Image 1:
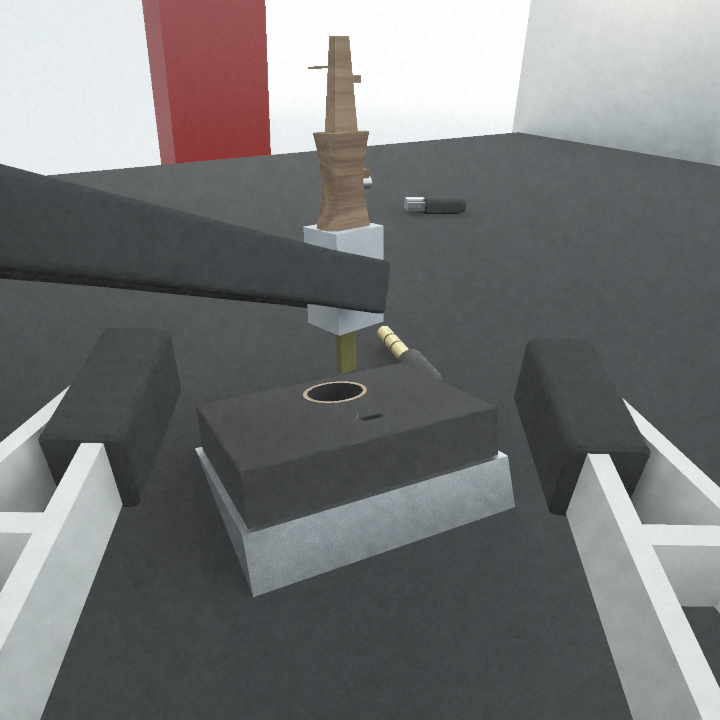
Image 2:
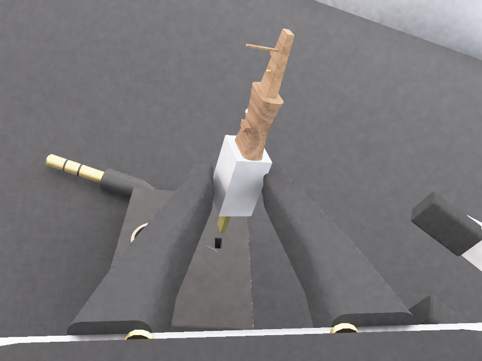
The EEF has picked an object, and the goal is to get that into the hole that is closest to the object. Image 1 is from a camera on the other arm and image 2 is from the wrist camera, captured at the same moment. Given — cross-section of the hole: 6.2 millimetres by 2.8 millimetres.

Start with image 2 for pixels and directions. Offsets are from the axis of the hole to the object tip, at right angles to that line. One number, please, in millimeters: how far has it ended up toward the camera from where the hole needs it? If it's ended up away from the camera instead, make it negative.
+6.7 mm
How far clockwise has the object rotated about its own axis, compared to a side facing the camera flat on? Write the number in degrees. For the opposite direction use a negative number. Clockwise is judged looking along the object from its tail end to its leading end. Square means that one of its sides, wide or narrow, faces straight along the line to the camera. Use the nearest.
-27.7
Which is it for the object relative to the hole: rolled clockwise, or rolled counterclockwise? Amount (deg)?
Counterclockwise, 15.4°
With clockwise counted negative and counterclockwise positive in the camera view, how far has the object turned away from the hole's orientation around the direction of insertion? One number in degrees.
+15.4°
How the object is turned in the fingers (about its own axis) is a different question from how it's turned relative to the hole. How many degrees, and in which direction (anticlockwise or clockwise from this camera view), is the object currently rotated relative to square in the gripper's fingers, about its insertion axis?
15.3°, anticlockwise
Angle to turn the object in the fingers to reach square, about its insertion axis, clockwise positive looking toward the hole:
+15.3°
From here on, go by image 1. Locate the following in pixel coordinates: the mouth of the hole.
(371, 417)
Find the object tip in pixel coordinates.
(346, 370)
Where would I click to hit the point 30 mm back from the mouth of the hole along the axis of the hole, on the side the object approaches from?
(365, 316)
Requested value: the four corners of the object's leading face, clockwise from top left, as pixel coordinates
(337, 372), (351, 366), (356, 368), (341, 374)
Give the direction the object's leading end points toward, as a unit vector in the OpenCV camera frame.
[0.01, 0.91, 0.40]
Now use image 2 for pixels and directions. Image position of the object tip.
(220, 228)
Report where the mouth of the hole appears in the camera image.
(218, 243)
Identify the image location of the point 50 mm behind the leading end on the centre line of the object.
(256, 126)
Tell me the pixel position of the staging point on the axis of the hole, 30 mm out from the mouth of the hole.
(225, 190)
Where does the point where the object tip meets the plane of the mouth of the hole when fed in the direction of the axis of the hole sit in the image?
(217, 254)
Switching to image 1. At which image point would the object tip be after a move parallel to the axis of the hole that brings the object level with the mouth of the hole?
(350, 421)
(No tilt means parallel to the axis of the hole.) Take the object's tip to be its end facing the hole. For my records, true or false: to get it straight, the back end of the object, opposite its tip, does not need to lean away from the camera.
False
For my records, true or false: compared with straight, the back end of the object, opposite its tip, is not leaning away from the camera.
True
